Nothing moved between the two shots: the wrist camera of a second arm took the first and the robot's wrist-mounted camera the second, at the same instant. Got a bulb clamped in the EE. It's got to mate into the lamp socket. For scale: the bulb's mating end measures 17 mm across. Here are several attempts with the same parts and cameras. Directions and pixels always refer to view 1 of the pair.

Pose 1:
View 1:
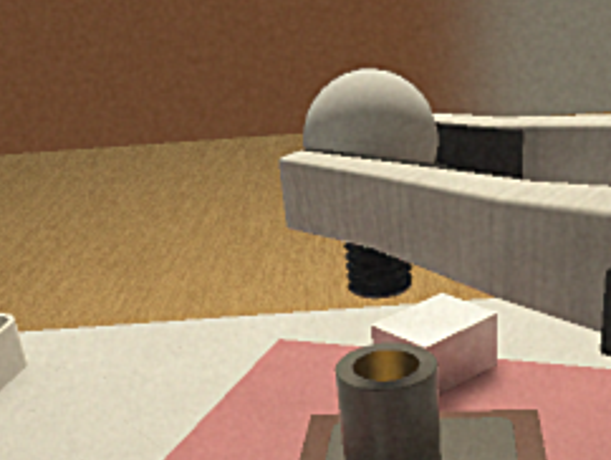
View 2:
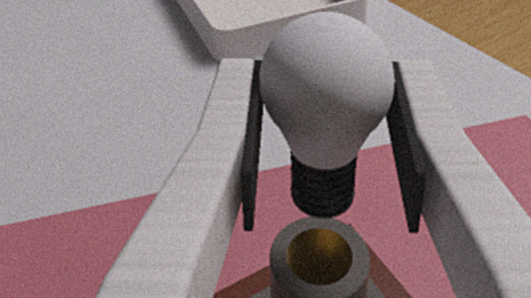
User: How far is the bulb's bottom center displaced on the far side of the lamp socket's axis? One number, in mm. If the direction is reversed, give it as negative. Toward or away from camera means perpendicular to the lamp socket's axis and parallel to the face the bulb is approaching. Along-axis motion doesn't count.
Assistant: 0
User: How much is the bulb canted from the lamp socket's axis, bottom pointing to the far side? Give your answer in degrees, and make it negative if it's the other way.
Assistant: 0

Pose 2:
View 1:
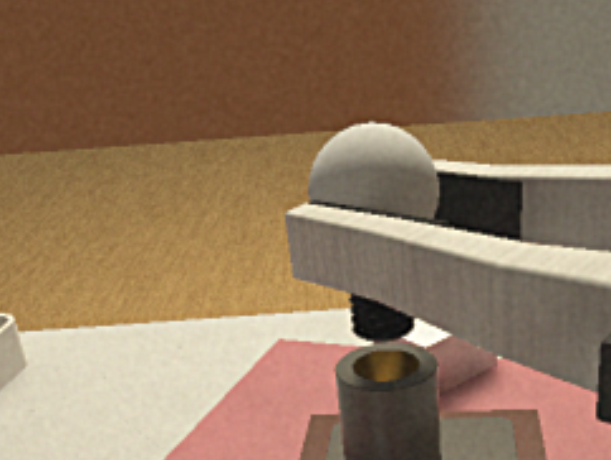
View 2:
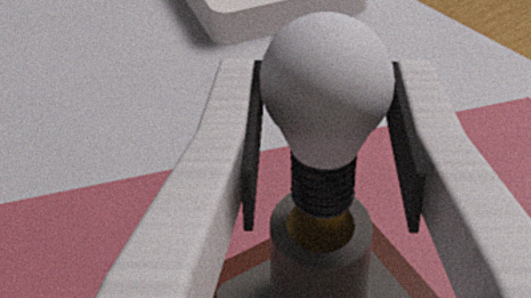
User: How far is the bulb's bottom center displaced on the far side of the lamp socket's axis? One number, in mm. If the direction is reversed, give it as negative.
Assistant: 0
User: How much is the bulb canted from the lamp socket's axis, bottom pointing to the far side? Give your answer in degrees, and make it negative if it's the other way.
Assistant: 0

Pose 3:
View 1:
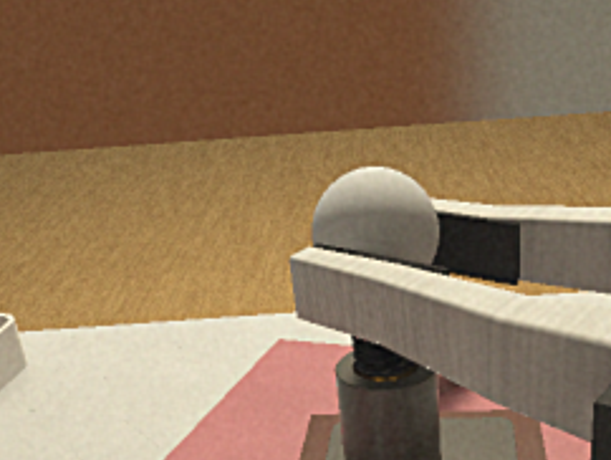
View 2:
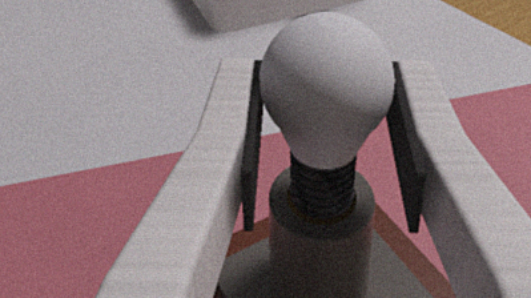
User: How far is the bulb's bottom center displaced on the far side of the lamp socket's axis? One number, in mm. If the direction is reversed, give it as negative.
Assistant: 0
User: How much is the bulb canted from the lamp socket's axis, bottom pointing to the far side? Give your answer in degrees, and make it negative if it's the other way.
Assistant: 0

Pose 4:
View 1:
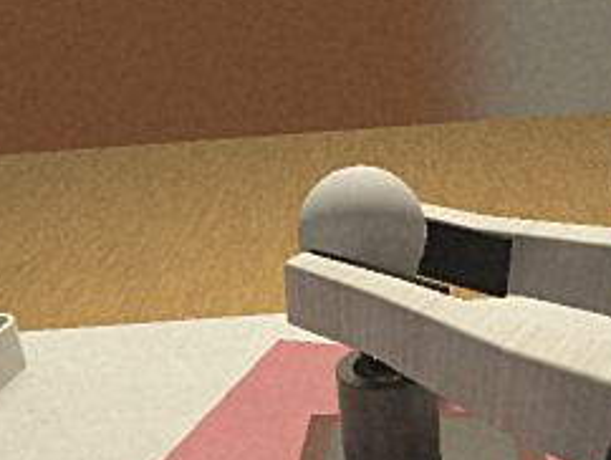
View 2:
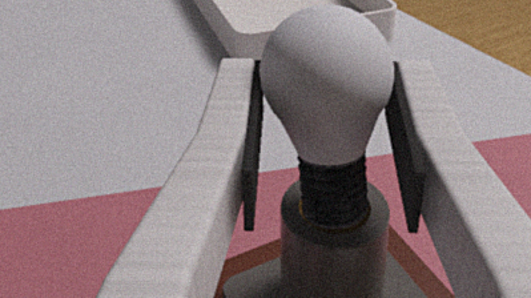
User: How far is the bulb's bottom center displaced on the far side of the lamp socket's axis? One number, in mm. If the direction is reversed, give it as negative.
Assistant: -2

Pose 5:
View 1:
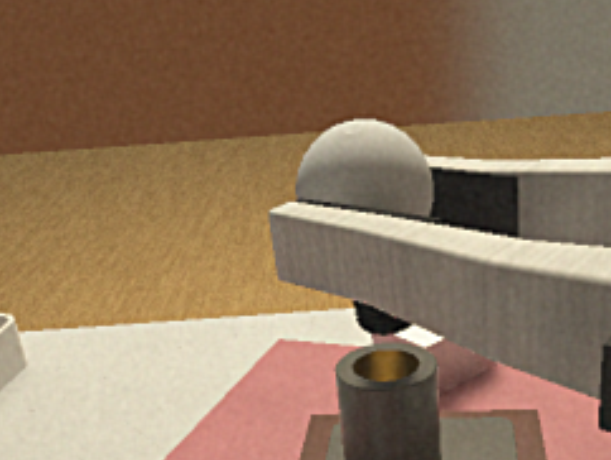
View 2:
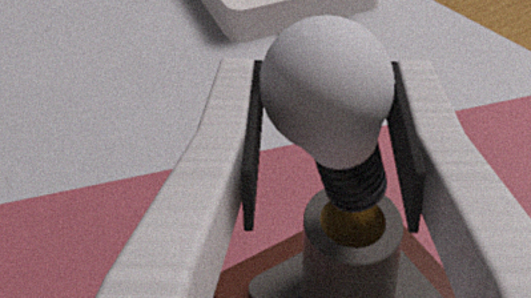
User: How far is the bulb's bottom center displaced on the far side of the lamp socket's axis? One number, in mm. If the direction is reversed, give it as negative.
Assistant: -1
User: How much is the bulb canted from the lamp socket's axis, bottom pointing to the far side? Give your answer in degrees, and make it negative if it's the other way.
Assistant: +14

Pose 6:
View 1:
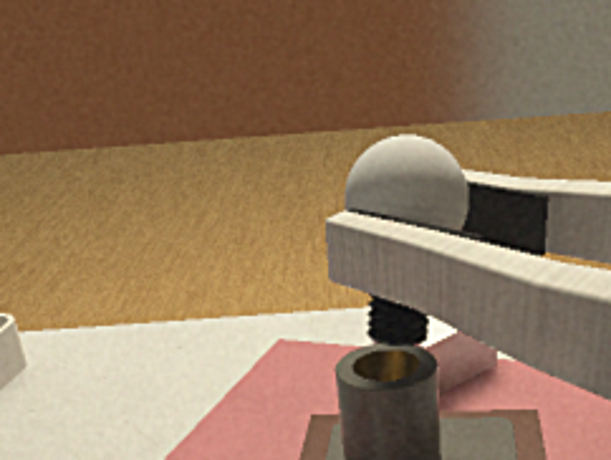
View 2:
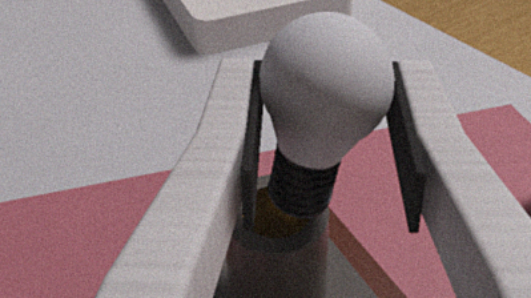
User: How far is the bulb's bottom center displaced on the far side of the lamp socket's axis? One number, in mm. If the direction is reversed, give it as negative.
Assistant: +5
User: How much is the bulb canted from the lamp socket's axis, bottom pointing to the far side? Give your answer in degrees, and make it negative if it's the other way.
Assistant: -7
